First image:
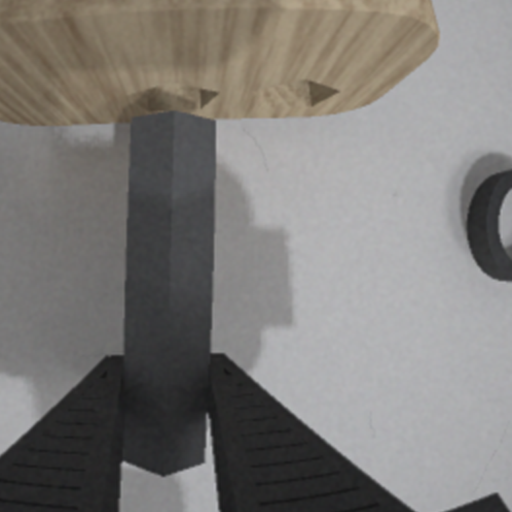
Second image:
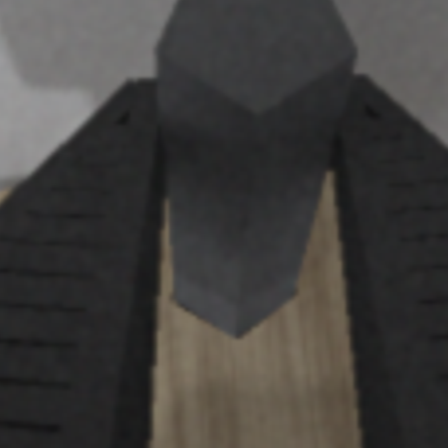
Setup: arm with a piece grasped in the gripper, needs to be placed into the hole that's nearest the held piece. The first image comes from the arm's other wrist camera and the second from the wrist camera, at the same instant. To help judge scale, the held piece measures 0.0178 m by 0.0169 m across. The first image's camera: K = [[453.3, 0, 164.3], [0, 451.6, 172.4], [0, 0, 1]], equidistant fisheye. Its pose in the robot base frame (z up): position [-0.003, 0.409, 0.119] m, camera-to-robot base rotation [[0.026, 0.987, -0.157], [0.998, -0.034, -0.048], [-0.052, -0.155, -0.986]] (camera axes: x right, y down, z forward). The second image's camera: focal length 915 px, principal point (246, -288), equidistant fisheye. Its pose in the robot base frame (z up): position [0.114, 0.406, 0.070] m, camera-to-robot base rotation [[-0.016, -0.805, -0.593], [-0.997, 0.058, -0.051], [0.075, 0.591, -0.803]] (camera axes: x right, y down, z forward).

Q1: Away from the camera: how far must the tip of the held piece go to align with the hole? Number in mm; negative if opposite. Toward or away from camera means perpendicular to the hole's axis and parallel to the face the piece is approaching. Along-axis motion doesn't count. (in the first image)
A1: 2.9
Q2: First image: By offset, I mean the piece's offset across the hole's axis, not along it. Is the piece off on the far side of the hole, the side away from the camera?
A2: No
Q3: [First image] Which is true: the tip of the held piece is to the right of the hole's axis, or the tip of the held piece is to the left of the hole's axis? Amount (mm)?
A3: 0.1 mm left
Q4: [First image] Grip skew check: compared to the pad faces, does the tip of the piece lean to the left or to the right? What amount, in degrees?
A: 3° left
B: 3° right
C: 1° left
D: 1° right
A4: B
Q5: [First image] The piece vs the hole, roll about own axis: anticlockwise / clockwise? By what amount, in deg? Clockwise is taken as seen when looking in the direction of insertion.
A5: 3° clockwise
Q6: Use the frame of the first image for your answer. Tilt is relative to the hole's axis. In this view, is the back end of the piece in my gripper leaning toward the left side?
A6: Yes
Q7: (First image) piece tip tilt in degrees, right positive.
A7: 3
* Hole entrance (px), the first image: (173, 98)
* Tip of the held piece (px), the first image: (173, 122)
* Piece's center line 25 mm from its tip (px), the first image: (170, 239)
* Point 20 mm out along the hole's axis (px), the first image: (175, 187)
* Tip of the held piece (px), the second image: (233, 283)
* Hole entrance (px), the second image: (233, 278)
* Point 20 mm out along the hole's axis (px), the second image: (229, 238)
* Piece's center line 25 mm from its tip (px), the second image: (238, 227)
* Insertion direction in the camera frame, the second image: [0.02, 0.80, 0.59]
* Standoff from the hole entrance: 6.3 mm
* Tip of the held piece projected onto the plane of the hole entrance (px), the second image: (234, 294)
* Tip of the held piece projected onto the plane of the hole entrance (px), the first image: (172, 94)
